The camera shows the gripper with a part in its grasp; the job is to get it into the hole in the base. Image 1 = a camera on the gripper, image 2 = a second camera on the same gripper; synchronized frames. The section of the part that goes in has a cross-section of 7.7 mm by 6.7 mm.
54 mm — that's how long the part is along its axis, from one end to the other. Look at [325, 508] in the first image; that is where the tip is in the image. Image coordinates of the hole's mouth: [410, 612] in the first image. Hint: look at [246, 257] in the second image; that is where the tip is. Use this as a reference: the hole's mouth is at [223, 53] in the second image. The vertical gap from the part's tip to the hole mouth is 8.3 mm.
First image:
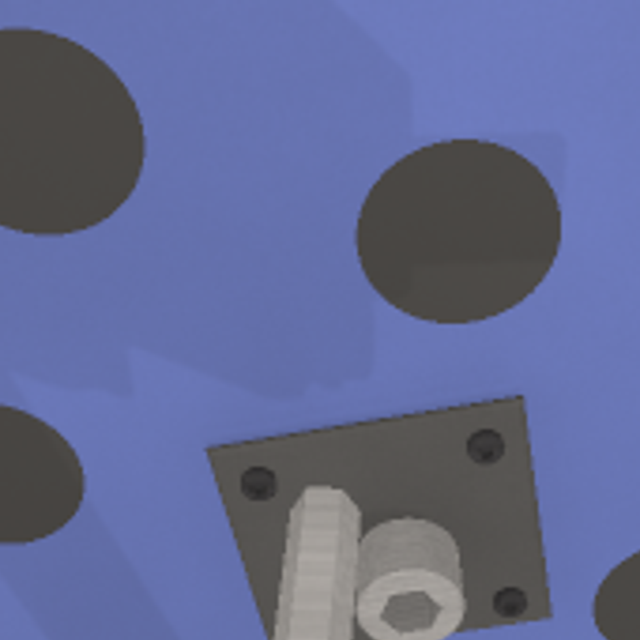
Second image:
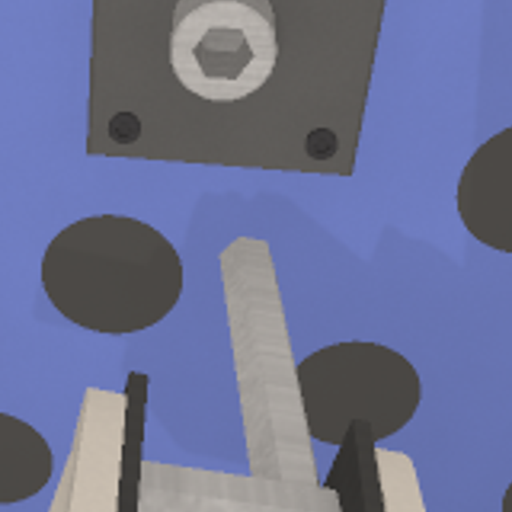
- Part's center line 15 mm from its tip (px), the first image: [315, 604]
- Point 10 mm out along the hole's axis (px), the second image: [223, 85]
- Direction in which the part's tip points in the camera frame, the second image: [-0.01, -0.58, 0.81]
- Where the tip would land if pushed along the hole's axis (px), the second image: [245, 226]
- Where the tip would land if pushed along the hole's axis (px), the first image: [325, 462]
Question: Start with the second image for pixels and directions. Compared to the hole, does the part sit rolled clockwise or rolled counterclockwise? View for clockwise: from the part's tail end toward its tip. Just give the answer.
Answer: Clockwise
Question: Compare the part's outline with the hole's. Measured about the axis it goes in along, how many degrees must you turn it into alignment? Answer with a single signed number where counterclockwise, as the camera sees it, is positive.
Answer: +9 degrees
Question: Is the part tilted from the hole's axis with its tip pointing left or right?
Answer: Left
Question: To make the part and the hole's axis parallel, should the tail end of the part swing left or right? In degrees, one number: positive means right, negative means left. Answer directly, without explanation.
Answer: -5
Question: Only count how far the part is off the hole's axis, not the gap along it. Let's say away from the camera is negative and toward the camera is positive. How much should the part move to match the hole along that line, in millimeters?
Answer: +26.4 mm
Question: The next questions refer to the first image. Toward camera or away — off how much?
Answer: 24.8 mm toward the camera.
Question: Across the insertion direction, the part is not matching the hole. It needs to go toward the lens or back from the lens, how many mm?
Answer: Back from the lens, 24.8 mm.
